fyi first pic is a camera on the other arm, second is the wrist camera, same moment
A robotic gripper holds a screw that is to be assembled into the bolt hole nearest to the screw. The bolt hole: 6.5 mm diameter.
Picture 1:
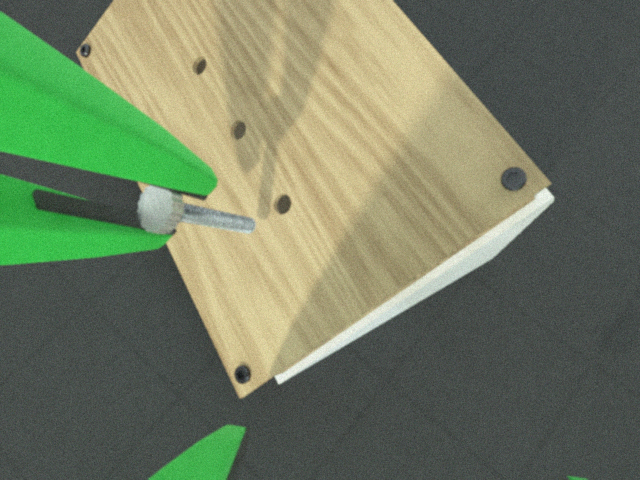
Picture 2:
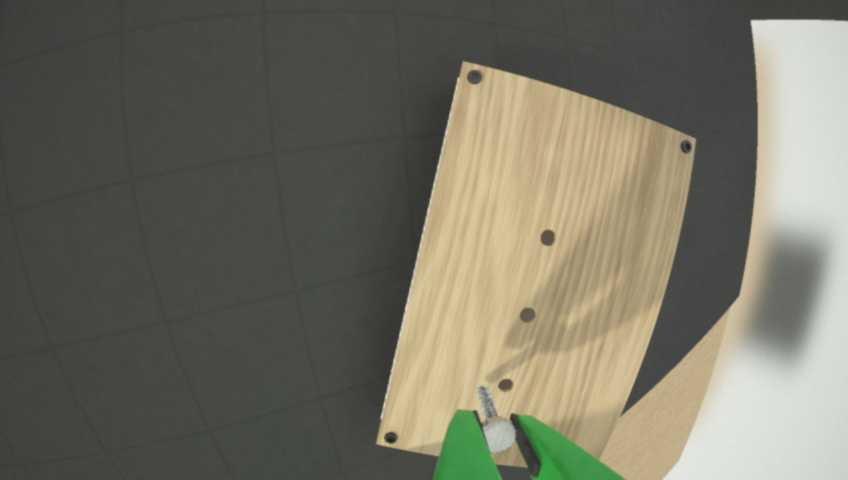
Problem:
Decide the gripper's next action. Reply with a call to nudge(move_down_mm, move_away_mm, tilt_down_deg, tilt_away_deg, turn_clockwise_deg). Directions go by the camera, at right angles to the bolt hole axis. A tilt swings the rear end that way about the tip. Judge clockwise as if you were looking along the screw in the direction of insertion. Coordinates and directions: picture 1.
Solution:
nudge(-8.3, -6.1, 2, -2, 0)
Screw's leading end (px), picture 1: [249, 225]
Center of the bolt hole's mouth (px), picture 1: [282, 204]
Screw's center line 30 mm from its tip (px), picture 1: [170, 210]
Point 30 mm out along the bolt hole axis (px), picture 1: [215, 187]
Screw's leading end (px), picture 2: [482, 390]
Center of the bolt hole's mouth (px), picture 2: [505, 385]
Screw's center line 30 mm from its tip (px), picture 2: [494, 429]
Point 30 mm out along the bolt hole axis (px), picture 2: [521, 424]
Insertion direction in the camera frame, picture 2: [0.02, -0.11, 0.99]
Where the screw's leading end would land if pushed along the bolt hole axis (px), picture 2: [481, 384]
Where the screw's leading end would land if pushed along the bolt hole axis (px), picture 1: [261, 227]
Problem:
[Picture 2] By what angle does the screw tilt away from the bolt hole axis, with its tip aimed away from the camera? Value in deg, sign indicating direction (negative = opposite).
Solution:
2
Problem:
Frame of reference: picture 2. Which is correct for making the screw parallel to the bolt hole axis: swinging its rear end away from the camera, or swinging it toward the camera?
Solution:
Away
